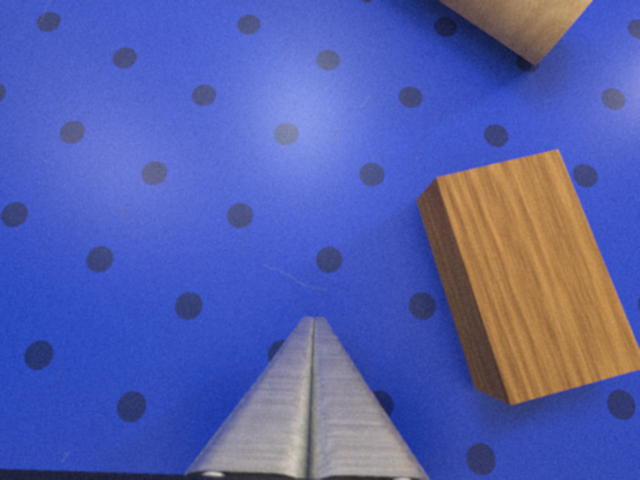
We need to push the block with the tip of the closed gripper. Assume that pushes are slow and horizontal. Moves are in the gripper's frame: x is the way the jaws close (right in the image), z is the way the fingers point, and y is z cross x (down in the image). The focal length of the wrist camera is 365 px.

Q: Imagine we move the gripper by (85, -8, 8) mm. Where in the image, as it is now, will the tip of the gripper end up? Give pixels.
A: (550, 298)

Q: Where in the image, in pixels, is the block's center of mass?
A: (515, 272)

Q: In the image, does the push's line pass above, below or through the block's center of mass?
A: Below it

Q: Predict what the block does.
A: It slides, and turns counterclockwise by about 40° (seen from above).

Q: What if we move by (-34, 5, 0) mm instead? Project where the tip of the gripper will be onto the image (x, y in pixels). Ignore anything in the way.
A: (218, 331)
